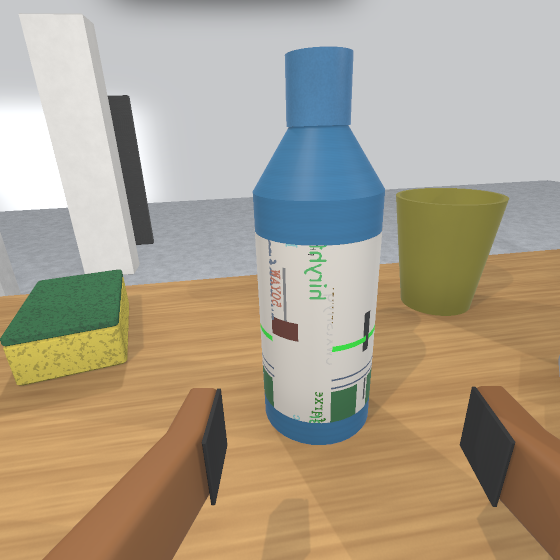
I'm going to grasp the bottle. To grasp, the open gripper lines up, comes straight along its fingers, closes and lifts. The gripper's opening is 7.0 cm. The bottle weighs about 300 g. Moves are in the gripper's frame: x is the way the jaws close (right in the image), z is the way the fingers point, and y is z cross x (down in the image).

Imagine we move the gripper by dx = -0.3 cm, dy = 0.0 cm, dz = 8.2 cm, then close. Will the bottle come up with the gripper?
Yes

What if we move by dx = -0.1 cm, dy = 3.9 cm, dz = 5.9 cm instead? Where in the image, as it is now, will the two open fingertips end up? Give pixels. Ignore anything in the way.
(249, 391) and (394, 390)

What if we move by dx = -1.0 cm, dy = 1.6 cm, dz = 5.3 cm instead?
(225, 358) and (383, 357)

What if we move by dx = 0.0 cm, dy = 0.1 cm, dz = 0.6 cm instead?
(228, 406) and (456, 405)

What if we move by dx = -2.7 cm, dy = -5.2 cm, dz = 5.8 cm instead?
(169, 206) and (349, 201)

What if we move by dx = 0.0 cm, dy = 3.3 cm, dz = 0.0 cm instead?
(233, 495) and (448, 496)
